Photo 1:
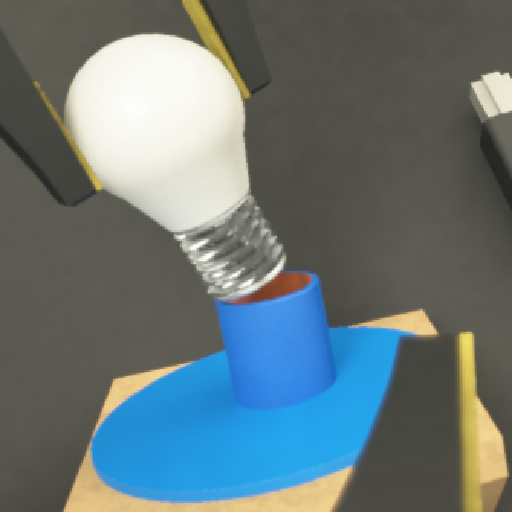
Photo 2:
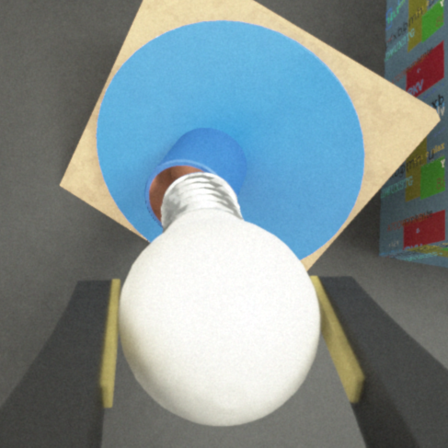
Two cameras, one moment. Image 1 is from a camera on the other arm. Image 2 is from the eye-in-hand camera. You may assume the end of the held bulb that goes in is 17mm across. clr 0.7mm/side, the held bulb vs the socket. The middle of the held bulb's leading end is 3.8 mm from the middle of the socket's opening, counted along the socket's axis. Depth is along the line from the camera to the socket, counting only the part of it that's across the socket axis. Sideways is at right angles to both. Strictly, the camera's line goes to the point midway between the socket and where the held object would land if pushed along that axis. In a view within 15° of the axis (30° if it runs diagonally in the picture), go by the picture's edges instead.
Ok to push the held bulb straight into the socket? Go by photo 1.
No. Swing the held bulb's back end 17 deg right and 8 deg away from the camera, pivoting on its leading end. Move the held bulb 2.8 mm right and 3.4 mm away from the camera. Then push it straight in.
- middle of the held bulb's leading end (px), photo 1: (250, 276)
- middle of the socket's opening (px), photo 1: (267, 287)
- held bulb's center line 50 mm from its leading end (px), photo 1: (117, 53)
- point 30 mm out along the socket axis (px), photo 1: (238, 143)
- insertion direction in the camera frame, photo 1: [0.15, 0.98, 0.16]
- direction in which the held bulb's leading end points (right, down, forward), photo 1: [0.39, 0.85, 0.36]
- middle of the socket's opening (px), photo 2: (186, 201)
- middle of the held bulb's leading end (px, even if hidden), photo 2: (199, 204)
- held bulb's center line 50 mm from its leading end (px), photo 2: (228, 385)
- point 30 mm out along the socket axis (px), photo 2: (141, 277)
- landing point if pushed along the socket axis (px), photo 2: (203, 196)
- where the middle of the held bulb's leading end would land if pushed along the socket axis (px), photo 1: (254, 295)
